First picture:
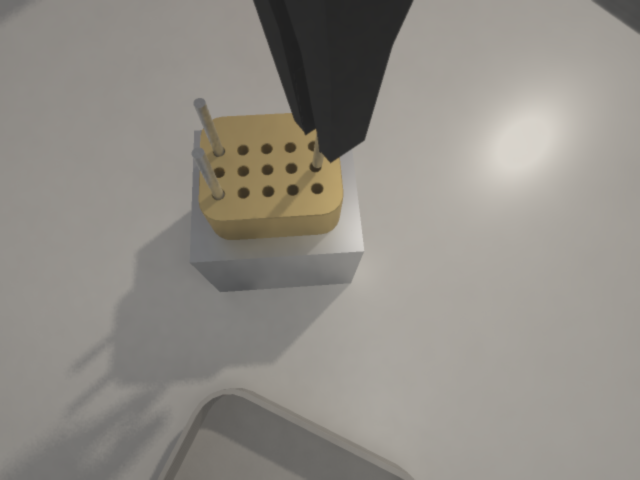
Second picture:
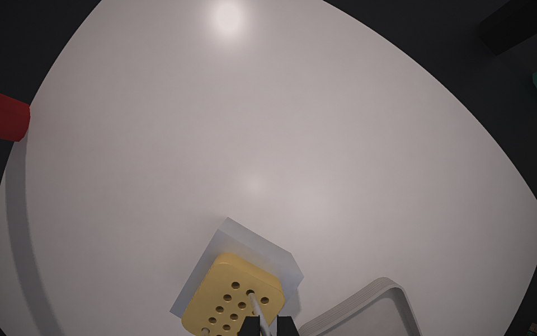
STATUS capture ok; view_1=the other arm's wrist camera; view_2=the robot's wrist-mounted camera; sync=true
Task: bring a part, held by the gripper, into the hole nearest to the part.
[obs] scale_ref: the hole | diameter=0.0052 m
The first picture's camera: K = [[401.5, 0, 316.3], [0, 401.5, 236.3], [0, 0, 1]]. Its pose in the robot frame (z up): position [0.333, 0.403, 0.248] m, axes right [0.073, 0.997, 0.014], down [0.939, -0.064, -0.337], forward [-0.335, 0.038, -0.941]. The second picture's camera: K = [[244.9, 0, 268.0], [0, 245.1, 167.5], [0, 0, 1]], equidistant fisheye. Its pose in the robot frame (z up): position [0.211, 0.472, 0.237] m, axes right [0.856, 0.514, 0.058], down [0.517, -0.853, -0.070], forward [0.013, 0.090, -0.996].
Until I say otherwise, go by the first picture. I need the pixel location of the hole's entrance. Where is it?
(315, 166)
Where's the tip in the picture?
(317, 162)
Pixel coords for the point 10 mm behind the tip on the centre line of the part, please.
(318, 154)
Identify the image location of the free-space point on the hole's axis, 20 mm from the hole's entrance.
(315, 141)
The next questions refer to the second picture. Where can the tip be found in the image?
(251, 295)
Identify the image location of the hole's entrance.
(250, 293)
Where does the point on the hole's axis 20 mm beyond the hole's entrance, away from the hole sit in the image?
(249, 308)
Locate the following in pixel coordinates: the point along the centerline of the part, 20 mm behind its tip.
(258, 312)
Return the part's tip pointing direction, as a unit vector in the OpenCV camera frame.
[-0.23, 0.00, 0.97]
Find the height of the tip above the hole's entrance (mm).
4.2
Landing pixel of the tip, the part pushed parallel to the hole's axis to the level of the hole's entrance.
(251, 293)
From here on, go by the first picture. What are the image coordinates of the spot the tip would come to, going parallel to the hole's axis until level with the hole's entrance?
(317, 167)
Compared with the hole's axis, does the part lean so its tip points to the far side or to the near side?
Far side
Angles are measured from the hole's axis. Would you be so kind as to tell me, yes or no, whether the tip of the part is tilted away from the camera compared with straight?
Yes
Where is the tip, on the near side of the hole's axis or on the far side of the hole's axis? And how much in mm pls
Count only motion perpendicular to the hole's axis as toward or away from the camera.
0.5 mm to the near side
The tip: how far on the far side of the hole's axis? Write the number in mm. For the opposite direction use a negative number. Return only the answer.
-0.5
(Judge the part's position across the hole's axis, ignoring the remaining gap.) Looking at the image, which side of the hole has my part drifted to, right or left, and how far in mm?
Right, 0.8 mm
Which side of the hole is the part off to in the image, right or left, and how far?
Right, 0.8 mm
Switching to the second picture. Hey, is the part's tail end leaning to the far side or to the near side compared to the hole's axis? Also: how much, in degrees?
4 degrees to the far side
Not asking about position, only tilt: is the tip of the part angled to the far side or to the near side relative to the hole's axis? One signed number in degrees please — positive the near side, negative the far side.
4
